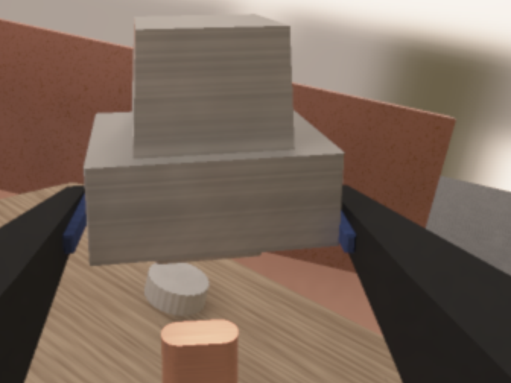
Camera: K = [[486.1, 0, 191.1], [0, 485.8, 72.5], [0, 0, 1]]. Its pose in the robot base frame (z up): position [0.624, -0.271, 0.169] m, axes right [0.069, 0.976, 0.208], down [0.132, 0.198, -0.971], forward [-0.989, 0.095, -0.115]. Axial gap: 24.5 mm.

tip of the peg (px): (199, 332)
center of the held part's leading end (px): (205, 244)
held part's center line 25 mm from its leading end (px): (204, 144)
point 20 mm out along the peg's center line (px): (199, 256)
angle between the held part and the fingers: 90 degrees
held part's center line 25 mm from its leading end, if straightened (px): (204, 142)
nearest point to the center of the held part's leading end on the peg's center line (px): (199, 239)
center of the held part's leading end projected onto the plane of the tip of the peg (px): (205, 339)
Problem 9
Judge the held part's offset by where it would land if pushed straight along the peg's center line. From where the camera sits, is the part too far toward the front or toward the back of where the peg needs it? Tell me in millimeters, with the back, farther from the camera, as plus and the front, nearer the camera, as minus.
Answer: -2.7 mm
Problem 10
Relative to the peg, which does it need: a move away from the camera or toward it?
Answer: away
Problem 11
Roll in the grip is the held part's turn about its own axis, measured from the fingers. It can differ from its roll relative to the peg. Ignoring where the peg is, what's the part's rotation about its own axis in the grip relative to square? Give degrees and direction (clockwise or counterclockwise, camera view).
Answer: 8° counterclockwise
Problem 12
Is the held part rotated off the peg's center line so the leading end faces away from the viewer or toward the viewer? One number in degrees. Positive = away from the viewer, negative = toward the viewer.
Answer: 4
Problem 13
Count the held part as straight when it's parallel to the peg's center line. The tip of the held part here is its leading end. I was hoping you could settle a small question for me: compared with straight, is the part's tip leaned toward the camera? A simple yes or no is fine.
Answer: No
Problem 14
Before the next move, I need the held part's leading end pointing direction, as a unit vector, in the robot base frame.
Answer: [-0.07, 0.22, -0.97]
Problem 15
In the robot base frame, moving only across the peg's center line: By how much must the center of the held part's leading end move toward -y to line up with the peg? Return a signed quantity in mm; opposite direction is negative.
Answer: 1.2
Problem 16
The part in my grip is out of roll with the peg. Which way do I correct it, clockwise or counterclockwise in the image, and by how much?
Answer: Clockwise, by 3°.
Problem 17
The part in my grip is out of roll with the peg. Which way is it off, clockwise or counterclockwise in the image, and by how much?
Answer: Counterclockwise, by 3°.
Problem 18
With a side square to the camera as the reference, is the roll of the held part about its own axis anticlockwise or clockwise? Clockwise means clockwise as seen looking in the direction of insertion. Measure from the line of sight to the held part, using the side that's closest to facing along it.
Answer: anticlockwise
